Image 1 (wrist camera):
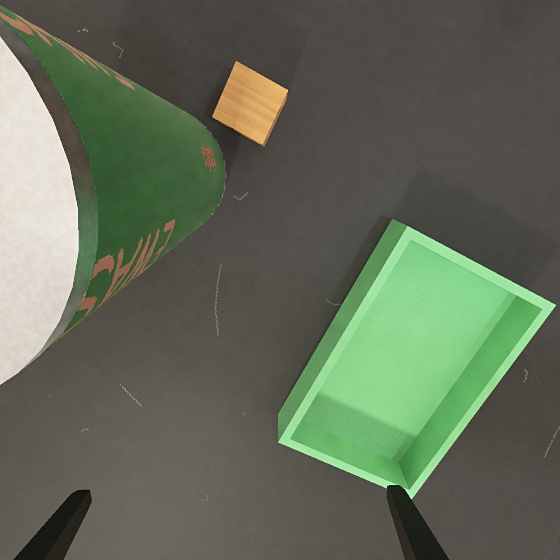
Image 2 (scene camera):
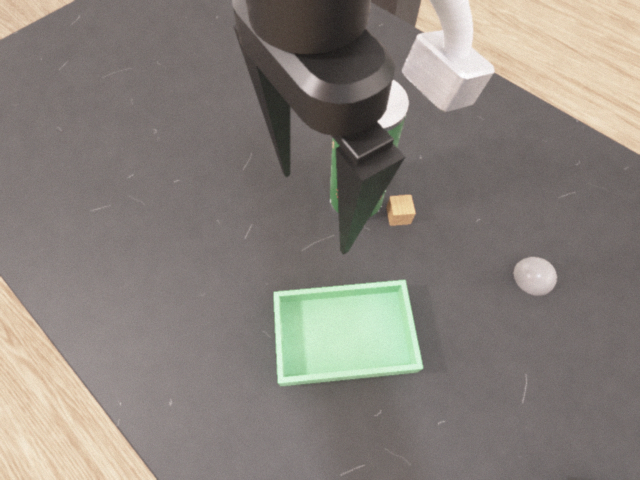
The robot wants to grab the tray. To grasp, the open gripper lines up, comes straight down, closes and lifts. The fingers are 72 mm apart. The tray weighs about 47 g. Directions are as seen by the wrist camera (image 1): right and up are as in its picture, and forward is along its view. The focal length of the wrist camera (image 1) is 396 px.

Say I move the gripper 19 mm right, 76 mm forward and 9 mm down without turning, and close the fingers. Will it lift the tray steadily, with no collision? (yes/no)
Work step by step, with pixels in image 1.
Open fingertips: (217, 421) and (382, 419)
Their height above the table: 29 mm
Way in: clear.
Between the pads: nothing. They close 8 mm short of it.
Answer: no

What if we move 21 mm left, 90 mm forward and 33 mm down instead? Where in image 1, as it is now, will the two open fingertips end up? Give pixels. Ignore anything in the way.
(137, 461) and (290, 459)
